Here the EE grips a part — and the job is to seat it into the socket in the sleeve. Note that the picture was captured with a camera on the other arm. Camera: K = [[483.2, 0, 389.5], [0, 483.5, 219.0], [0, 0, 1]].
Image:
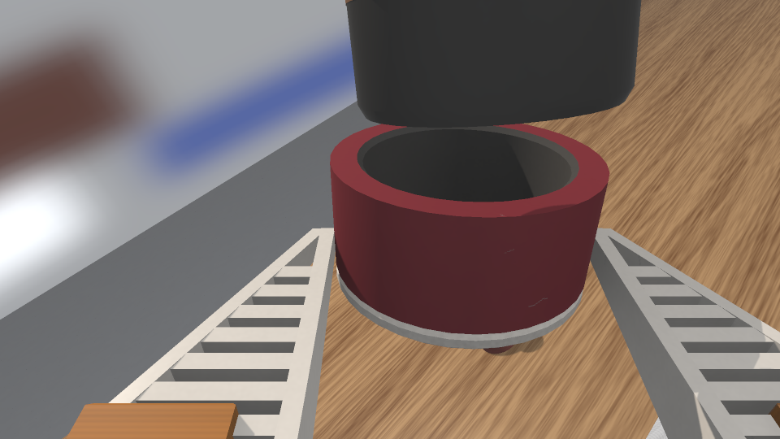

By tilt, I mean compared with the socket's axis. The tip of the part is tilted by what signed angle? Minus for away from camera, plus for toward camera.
+7°
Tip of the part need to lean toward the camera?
No
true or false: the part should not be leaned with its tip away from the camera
false
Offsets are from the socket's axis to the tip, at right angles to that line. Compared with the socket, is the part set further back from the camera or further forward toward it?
Further forward
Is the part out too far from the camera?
No
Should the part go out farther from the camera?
Yes
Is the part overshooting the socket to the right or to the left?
right
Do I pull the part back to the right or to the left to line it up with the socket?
left
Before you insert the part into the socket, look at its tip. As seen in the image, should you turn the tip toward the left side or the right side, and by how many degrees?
The left side, 7 degrees
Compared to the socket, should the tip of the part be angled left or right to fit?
Left.
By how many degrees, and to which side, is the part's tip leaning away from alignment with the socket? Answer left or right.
7 degrees, right
